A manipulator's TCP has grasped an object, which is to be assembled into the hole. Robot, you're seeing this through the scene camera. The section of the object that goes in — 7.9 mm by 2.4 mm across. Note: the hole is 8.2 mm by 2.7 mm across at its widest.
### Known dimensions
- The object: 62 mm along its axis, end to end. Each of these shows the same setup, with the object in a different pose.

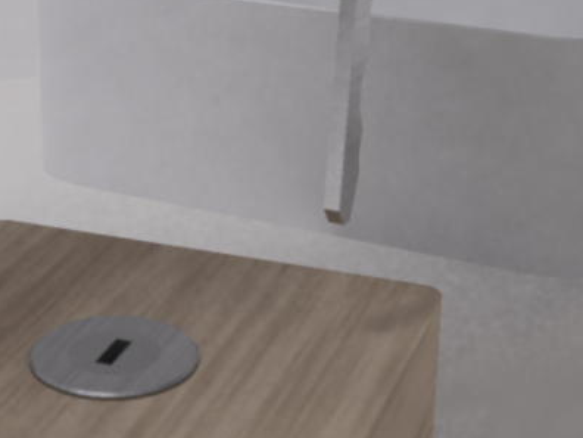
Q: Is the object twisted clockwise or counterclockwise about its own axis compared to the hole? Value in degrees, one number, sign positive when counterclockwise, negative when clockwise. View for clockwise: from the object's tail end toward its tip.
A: -5

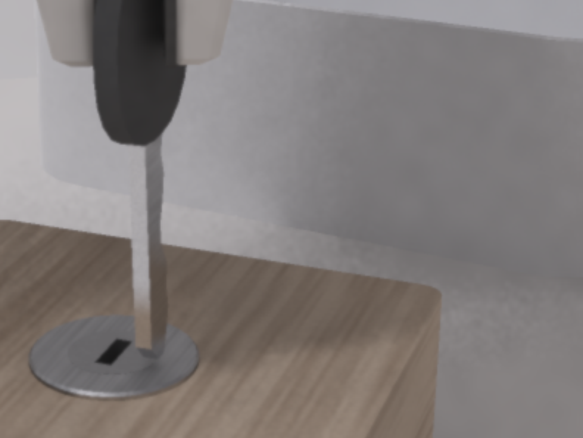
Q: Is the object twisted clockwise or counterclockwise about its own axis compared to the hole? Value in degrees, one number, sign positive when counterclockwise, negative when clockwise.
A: 2

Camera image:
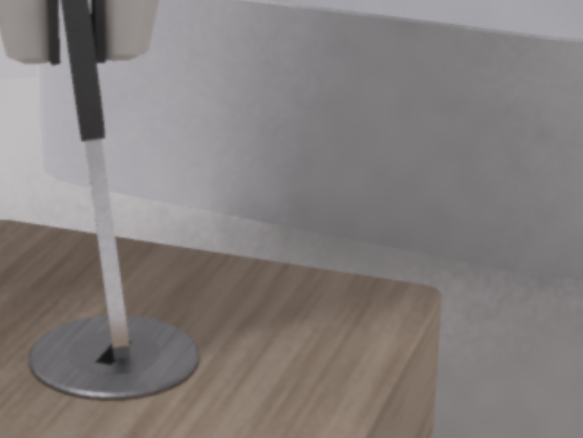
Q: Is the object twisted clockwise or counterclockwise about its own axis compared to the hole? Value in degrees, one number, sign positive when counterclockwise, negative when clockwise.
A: 27

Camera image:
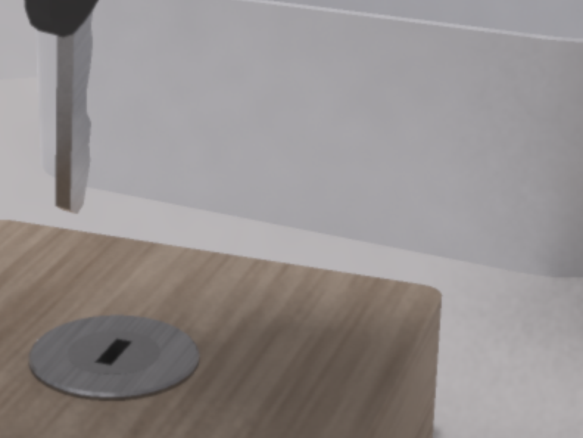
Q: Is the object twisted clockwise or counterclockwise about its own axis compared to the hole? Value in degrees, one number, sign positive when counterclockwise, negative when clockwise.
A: 2
